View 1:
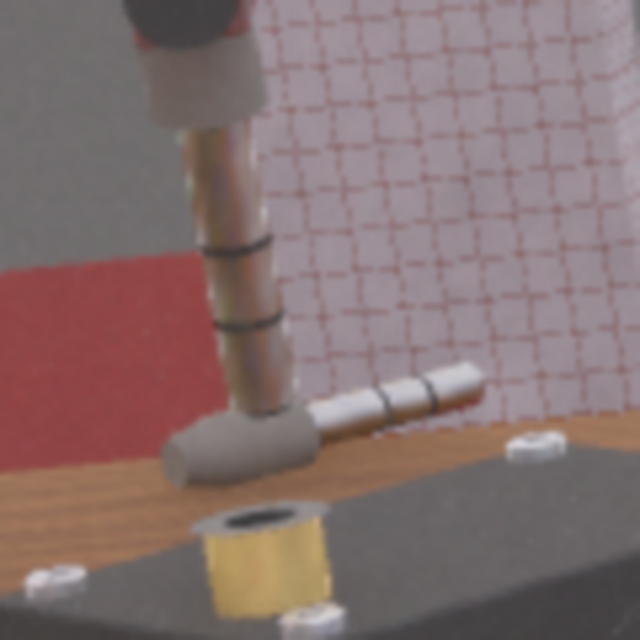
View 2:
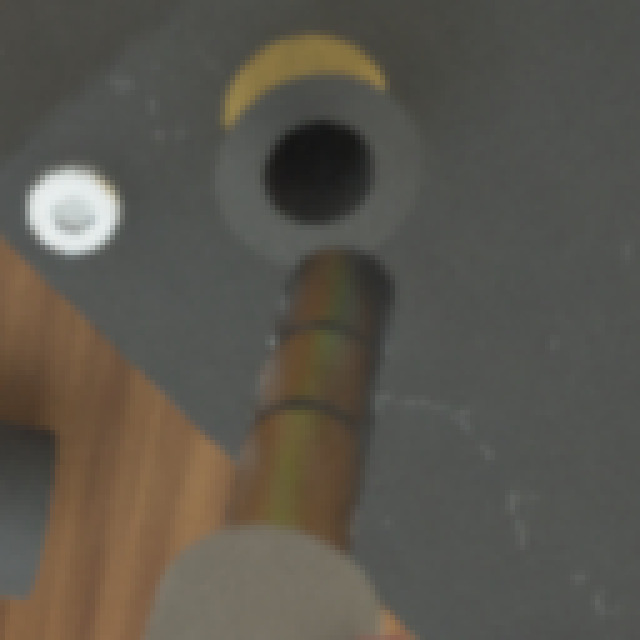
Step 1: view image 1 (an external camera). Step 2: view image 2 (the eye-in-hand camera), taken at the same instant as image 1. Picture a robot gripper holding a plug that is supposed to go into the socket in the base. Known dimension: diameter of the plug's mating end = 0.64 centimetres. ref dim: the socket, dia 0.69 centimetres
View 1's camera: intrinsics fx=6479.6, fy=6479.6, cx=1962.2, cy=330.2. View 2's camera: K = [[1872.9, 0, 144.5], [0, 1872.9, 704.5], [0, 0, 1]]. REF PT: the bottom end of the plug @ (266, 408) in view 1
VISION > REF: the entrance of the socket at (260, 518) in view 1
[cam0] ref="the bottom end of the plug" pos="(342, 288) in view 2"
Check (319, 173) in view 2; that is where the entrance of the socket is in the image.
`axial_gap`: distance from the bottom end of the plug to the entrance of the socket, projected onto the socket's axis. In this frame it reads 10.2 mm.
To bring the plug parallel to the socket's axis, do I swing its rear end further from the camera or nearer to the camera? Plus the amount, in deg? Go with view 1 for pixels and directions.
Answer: Further, 13 degrees
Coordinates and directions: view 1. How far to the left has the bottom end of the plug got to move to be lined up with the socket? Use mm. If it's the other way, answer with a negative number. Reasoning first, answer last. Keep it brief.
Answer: Tip at (266, 408), socket at (260, 518)
Gap along the axis ≈ 10.2 mm
Pushed straight in, it lands at (284, 514)
Its miss has a component of 24.0 px to the right
Scale that way ≈ 11.15 px/mm
Offset = 24.0 / 11.15 = 2.2 mm
Answer: +2.2
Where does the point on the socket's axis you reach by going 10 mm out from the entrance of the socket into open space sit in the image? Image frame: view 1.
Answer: (243, 414)
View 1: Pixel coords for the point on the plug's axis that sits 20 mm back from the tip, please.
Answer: (229, 209)
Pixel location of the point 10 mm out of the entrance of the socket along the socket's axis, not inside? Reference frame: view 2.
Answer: (337, 253)
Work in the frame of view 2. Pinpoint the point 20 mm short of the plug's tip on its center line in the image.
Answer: (296, 490)
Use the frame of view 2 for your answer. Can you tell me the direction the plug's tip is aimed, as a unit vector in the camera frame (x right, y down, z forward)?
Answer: [0.19, -0.67, 0.72]
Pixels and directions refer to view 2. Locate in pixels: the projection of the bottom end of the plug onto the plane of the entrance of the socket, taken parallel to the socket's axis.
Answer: (323, 205)
